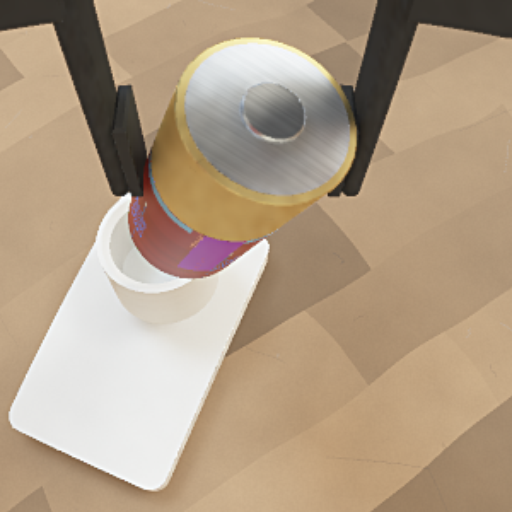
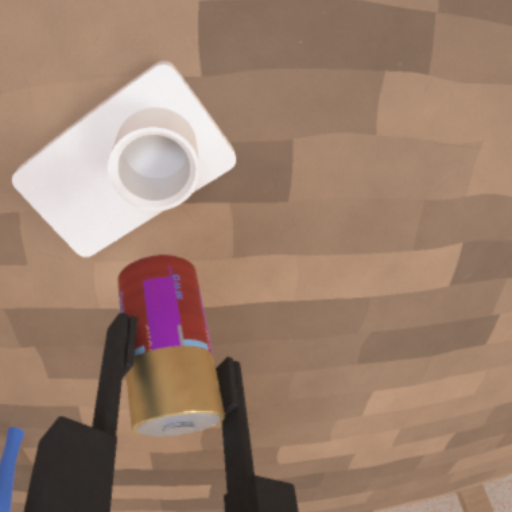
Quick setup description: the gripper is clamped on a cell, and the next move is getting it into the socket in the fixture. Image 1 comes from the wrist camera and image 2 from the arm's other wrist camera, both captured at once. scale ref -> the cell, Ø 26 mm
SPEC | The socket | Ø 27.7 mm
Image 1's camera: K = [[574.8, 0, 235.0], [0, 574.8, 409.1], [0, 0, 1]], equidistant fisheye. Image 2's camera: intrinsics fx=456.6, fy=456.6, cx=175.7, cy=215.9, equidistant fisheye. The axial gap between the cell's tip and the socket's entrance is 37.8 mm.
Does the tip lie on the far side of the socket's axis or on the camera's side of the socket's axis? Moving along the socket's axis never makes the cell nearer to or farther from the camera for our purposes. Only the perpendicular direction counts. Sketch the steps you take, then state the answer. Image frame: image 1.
Image 1: tip at (188, 220), socket at (155, 237)
Image 2: tip at (156, 277), socket at (153, 170)
Let g be the gap along the axis, d the offset away from image 1's camera, and s the offset to the right in image 1
s ≈ 8.7 mm
In image 1 it looks 1.7 mm out along the axis: 0.49 g + 0.87 d - 0.05 s = 1.7
In image 2 it looks 34.3 mm out along the axis: 0.42 g - 0.89 d + 0.19 s = 34.3
Solving: g = 37.8 mm, d = -18.8 mm
Final answer: camera's side

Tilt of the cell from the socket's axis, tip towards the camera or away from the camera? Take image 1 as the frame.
away

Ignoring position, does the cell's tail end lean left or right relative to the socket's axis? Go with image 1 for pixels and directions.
right

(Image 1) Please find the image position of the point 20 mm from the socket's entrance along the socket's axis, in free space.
(145, 200)

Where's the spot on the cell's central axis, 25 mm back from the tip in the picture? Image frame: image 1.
(220, 178)

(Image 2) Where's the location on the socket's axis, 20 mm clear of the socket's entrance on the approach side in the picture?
(151, 195)

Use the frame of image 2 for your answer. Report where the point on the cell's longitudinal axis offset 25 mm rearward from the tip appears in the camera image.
(166, 346)

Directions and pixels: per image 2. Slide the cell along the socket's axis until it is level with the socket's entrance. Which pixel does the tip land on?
(160, 218)

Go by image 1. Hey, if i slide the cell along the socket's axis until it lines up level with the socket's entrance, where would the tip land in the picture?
(199, 289)

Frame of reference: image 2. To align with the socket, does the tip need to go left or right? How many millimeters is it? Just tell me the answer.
4.0 mm left

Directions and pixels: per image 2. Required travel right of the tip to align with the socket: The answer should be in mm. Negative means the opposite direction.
-4.0
